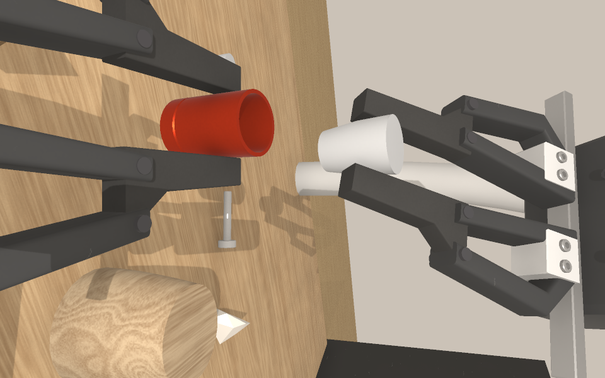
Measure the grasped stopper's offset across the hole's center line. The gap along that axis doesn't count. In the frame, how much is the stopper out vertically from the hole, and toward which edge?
11.6 mm, toward the bottom edge

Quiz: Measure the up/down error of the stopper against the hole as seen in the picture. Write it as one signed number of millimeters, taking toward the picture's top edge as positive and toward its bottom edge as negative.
-11.6 mm

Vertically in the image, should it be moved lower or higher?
Higher

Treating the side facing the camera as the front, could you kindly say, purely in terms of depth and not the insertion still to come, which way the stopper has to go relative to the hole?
Toward the front

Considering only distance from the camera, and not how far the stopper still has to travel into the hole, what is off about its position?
It is too far from the camera

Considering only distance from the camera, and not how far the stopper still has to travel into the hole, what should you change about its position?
Move it closer to the camera

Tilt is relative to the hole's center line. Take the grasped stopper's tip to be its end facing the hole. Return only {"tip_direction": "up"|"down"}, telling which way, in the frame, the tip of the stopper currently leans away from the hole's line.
{"tip_direction": "down"}

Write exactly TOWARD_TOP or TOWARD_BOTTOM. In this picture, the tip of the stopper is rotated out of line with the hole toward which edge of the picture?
TOWARD_BOTTOM
